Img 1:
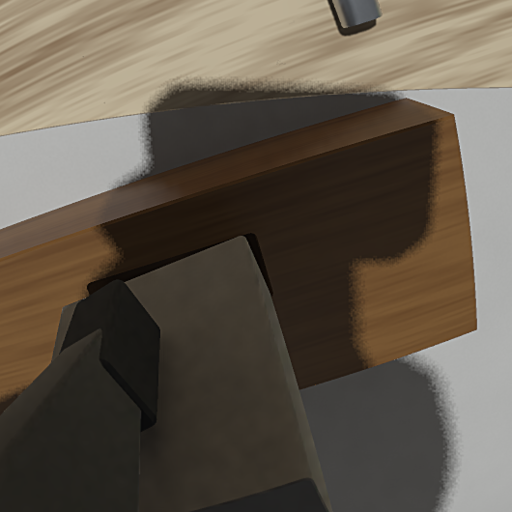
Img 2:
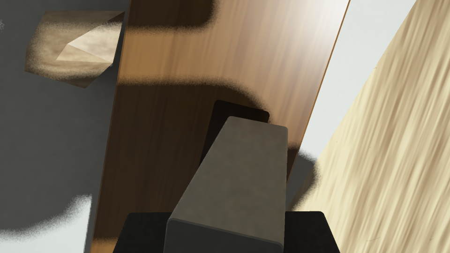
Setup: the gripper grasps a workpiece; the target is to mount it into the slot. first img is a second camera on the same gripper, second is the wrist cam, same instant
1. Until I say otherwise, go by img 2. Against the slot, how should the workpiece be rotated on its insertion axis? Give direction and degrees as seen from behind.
Clockwise 5°
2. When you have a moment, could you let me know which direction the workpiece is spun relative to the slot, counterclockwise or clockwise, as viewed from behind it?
Counterclockwise
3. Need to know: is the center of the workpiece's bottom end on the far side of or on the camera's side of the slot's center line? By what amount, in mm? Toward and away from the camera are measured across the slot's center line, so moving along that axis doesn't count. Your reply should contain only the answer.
Far side, 0.4 mm
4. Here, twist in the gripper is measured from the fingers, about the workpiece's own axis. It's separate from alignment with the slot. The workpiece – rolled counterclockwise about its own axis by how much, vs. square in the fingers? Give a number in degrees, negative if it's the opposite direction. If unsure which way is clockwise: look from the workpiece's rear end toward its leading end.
-9
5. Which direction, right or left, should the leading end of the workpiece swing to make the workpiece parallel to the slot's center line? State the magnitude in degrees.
Left, 9°
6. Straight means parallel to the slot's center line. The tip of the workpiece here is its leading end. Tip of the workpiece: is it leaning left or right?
Right.
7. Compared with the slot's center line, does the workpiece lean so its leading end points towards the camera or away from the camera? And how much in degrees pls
Away, 3°
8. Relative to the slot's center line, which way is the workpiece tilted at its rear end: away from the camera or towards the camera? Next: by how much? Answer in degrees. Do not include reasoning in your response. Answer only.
Towards, 3°
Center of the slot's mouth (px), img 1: (180, 290)
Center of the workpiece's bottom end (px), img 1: (165, 302)
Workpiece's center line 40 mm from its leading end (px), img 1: (174, 496)
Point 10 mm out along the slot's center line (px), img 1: (179, 315)
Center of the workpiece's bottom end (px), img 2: (245, 187)
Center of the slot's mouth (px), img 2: (226, 164)
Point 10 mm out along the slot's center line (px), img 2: (226, 181)
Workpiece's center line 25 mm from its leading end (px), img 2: (230, 245)
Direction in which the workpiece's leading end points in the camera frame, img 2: [0.17, -0.29, 0.94]
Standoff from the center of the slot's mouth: 12.7 mm
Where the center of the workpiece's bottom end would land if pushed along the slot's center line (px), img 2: (244, 165)
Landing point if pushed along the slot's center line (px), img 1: (167, 272)
